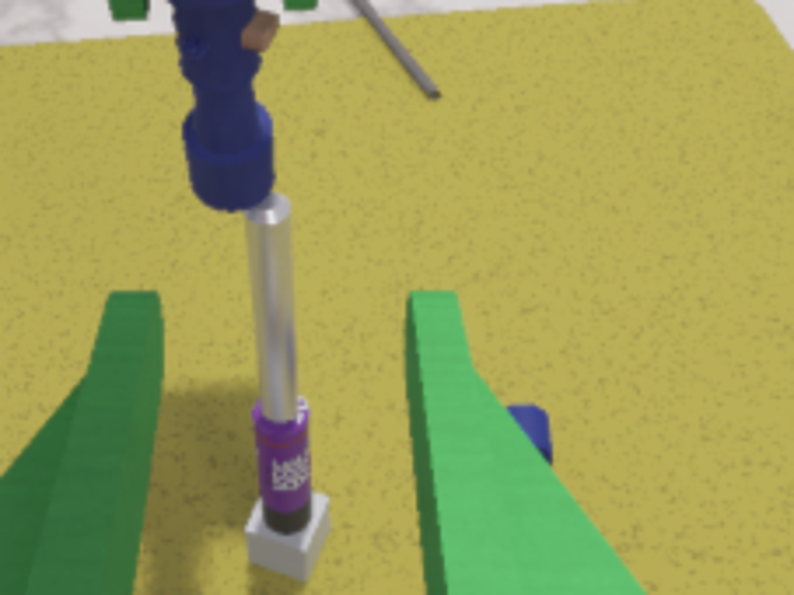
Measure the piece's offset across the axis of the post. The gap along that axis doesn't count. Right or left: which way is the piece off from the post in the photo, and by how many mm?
Left, 5.6 mm

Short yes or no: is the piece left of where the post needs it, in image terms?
Yes

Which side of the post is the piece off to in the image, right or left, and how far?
Left, 5.6 mm

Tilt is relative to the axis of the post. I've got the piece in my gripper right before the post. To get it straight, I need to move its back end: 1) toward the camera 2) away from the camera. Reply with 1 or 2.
2

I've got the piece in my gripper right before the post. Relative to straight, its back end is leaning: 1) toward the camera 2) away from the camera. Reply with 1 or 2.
1

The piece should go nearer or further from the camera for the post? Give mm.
Nearer, 2.9 mm.

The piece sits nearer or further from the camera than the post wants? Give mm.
Further, 2.9 mm.
